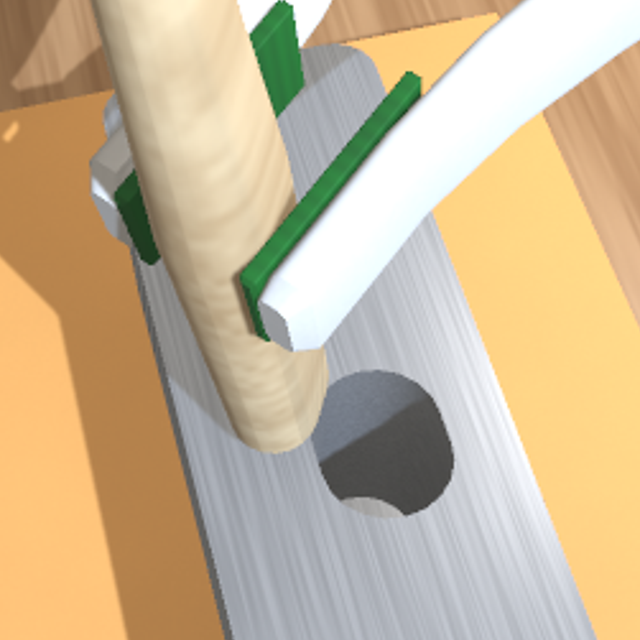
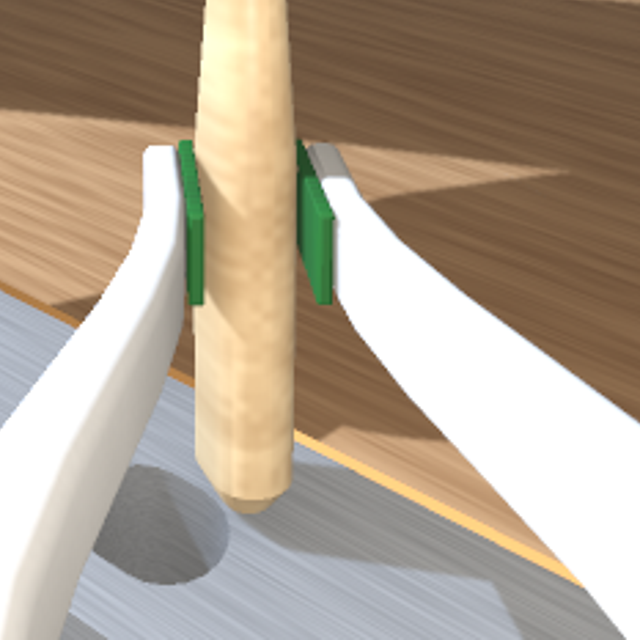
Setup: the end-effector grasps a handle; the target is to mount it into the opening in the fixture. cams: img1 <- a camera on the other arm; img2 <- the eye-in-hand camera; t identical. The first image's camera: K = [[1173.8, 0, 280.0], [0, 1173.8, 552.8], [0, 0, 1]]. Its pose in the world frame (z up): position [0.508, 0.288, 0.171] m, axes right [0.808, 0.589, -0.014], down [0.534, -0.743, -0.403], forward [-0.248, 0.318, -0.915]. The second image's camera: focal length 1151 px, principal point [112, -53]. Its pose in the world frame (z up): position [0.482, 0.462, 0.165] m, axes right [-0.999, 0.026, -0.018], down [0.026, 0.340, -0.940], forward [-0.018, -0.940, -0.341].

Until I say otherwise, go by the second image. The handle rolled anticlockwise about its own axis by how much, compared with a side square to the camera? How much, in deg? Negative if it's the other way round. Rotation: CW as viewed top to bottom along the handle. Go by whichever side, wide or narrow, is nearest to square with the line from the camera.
28

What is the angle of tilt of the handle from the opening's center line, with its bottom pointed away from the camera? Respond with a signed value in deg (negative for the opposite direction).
-10

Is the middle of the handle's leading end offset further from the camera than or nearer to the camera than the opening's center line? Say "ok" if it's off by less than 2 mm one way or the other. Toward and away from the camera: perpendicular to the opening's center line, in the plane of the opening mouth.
further

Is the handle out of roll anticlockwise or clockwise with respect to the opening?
clockwise

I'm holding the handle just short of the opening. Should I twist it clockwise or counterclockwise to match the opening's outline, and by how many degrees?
Counterclockwise, 31 degrees.

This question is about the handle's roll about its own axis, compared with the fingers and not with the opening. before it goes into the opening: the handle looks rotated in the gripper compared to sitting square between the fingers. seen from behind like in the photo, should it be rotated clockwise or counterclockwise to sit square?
clockwise

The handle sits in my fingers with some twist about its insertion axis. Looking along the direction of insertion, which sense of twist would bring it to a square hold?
Clockwise
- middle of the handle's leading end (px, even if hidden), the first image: [283, 408]
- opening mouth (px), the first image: [381, 442]
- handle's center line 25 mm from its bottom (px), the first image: [254, 309]
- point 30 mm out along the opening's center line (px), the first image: [401, 289]
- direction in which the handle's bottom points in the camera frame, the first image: [0.12, 0.28, 0.95]
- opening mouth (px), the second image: [151, 521]
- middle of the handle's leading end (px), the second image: [242, 491]
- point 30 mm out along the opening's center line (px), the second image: [149, 323]
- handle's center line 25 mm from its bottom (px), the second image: [243, 311]
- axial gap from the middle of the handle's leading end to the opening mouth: 0.8 mm
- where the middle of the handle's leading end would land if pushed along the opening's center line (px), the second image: [242, 496]
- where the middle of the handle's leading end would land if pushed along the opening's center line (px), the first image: [283, 411]

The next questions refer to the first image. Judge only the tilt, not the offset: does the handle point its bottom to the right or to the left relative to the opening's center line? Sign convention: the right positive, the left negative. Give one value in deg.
6

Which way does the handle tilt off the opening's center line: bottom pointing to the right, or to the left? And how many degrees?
6° right
